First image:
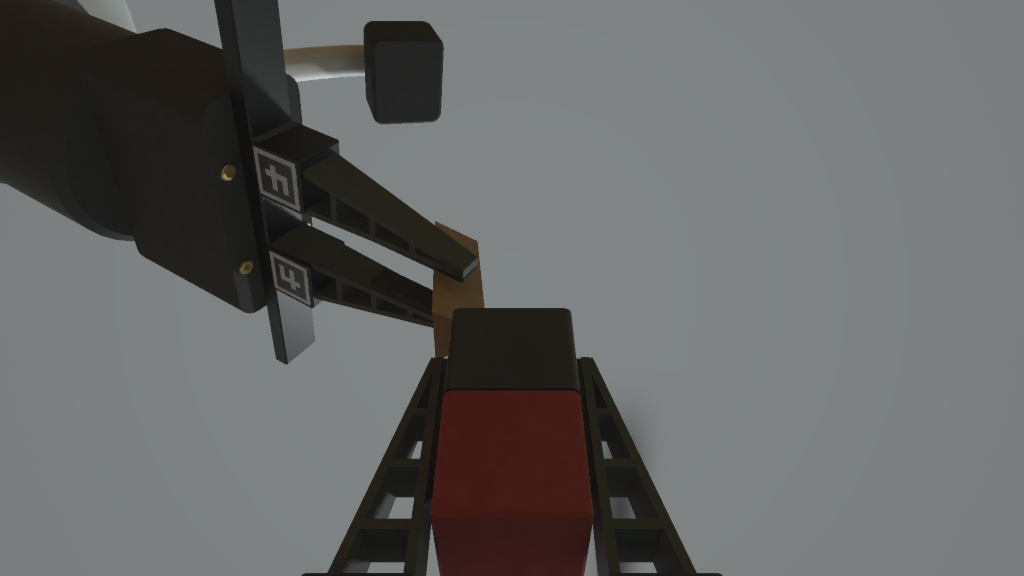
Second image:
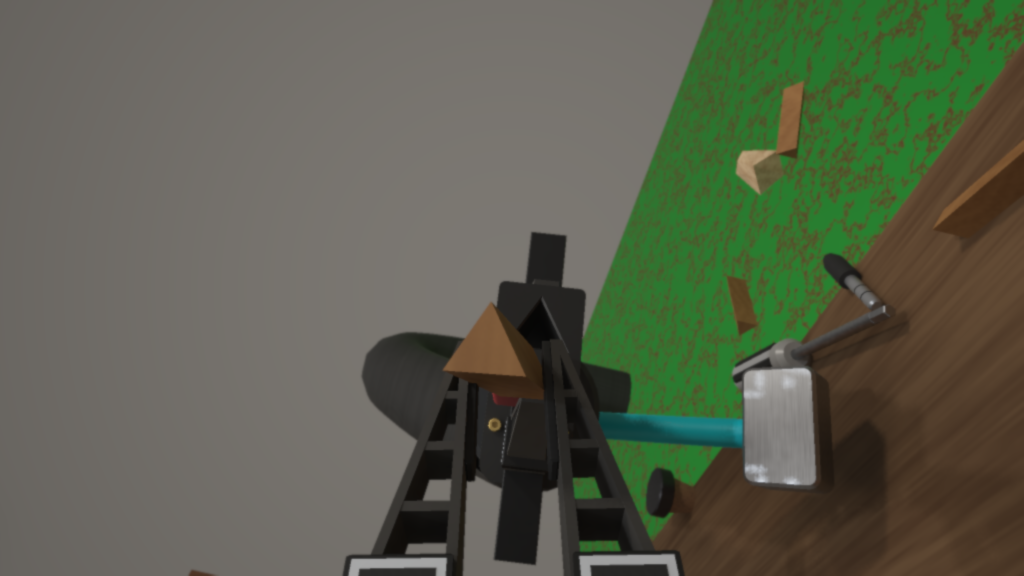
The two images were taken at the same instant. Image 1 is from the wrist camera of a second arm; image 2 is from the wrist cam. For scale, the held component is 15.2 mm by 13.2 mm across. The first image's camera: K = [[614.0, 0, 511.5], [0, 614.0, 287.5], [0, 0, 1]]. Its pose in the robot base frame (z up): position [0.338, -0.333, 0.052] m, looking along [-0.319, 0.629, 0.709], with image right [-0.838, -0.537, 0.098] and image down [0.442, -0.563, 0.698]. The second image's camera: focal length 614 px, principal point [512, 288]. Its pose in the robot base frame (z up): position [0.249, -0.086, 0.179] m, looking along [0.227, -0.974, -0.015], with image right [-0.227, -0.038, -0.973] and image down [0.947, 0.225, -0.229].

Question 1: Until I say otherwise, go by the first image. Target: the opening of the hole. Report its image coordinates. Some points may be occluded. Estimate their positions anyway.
[511, 346]
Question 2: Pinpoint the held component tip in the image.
[451, 336]
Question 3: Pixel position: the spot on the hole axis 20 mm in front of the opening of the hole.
[511, 291]
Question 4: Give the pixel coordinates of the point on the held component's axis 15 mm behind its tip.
[451, 304]
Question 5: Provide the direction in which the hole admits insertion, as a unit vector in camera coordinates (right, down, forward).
[0.00, 0.65, -0.76]
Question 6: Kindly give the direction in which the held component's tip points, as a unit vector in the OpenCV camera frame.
[0.09, 0.51, -0.86]
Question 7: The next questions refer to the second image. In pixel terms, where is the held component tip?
[530, 381]
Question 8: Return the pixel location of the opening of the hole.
[538, 331]
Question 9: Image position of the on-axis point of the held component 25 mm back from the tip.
[513, 368]
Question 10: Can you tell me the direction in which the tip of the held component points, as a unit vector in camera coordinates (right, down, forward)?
[0.18, 0.26, 0.95]
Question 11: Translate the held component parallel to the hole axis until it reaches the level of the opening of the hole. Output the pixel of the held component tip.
[529, 384]
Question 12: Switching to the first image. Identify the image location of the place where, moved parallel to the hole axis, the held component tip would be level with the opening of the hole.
[450, 348]
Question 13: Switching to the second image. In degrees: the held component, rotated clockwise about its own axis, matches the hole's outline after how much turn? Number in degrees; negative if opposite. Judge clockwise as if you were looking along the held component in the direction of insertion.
1
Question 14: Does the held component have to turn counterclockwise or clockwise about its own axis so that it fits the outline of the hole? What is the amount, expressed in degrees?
clockwise, 1°
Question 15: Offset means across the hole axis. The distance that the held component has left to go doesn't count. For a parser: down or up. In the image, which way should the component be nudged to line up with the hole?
up
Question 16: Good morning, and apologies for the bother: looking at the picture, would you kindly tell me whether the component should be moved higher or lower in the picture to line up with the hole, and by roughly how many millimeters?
Higher, by 14.6 mm
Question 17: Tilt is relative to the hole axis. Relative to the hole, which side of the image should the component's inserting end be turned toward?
Left
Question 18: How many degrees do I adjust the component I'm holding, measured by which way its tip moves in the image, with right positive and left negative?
-10°
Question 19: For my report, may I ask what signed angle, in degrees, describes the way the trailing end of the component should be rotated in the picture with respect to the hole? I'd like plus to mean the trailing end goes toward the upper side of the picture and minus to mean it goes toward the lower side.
+4°
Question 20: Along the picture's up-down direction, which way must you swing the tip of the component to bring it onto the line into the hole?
Downward
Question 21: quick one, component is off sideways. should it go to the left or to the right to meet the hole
to the right
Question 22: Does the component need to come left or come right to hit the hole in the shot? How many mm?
Right, 2.5 mm
